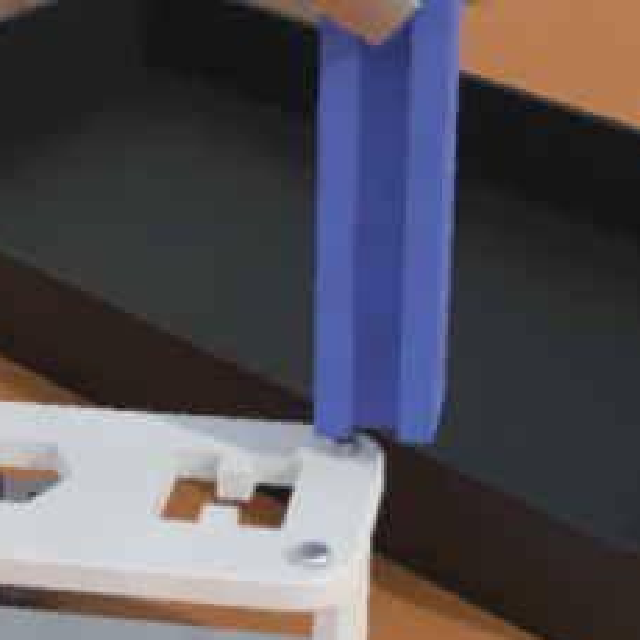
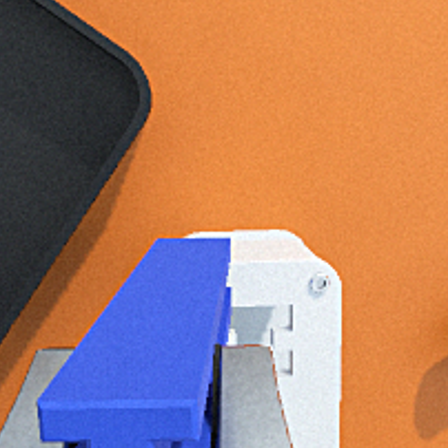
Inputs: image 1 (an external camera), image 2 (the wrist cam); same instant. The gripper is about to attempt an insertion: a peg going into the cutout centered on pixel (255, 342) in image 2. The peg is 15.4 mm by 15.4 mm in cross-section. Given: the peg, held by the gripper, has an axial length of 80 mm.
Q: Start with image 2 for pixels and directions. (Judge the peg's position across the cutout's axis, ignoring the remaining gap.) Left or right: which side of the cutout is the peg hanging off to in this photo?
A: left

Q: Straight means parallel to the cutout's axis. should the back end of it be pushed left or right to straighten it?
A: right

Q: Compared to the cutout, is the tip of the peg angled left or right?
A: Right.

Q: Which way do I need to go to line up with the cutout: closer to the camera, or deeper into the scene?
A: Deeper into the scene.

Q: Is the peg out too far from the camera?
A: No

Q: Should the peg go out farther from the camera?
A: Yes
